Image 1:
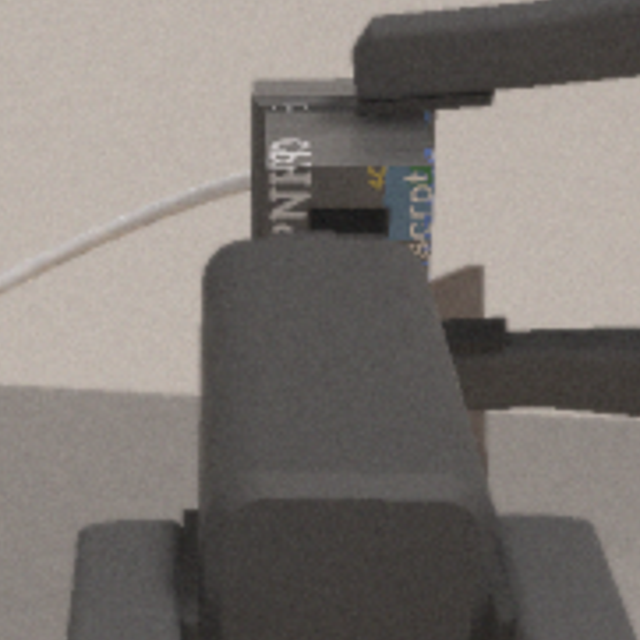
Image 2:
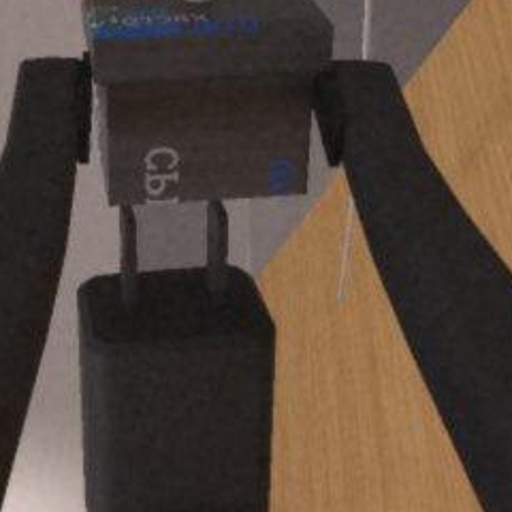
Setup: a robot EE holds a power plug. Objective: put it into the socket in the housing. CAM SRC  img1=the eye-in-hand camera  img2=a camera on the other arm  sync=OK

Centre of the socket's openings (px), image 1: (346, 280)
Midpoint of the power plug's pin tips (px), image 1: (298, 298)
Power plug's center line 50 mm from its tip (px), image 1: (335, 593)
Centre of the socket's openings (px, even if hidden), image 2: (196, 166)
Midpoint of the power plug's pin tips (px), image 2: (172, 205)
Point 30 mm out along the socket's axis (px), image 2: (193, 350)
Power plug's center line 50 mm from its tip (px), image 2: (173, 489)
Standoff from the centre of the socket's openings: 9.0 mm
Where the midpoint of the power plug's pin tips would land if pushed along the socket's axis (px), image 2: (173, 148)
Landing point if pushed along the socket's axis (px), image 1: (297, 260)

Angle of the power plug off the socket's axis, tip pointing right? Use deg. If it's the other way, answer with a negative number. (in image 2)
0

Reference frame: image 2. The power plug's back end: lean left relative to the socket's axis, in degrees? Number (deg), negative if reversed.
0

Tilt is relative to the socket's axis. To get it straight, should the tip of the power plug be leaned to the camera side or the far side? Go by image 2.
Lean it 2° to the camera side.

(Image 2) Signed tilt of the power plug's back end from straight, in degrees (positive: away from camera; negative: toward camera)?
-2°

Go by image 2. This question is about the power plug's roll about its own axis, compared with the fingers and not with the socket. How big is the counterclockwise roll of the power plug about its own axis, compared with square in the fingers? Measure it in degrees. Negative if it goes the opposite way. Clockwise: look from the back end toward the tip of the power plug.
-2

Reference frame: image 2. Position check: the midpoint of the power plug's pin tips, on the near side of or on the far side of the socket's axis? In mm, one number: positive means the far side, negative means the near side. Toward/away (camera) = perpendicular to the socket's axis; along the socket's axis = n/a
4.6

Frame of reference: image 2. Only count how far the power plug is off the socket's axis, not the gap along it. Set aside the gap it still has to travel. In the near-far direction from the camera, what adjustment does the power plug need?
Move it nearer the camera.
